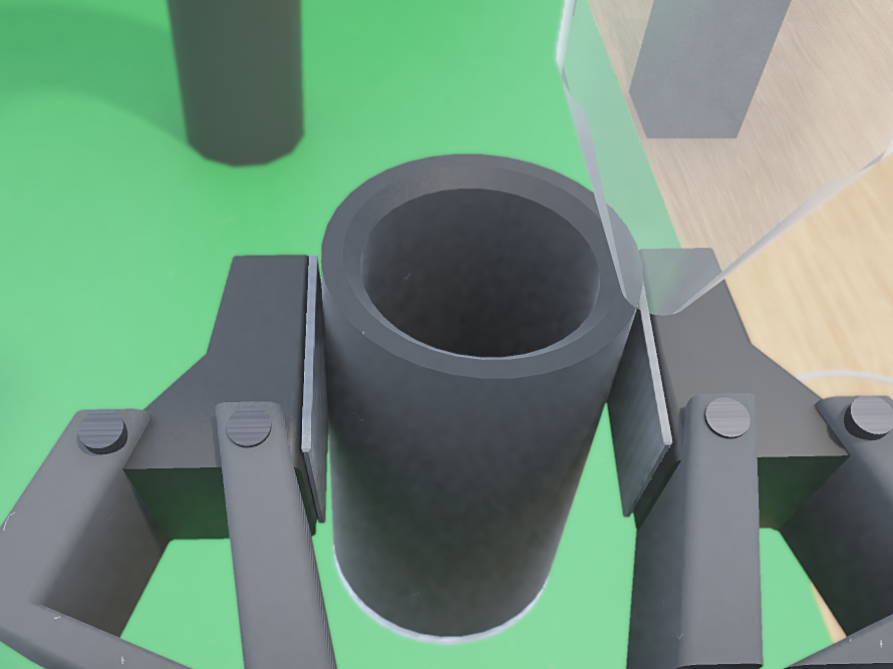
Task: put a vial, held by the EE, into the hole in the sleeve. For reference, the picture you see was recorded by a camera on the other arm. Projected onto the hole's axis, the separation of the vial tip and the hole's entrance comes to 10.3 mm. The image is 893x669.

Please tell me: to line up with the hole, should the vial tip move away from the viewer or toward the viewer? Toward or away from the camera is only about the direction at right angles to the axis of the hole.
away
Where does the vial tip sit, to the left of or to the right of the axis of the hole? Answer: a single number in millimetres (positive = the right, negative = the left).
+18.4
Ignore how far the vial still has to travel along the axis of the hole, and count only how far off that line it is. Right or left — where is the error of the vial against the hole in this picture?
Right
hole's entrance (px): (481, 253)
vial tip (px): (655, 289)
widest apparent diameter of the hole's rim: 243 px
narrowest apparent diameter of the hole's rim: 167 px
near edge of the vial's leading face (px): (652, 314)
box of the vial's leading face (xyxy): [620, 265, 690, 315]
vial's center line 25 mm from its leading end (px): (734, 60)
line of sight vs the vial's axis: 47 degrees
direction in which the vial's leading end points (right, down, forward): [-0.04, 0.65, 0.76]
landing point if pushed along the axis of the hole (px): (631, 358)
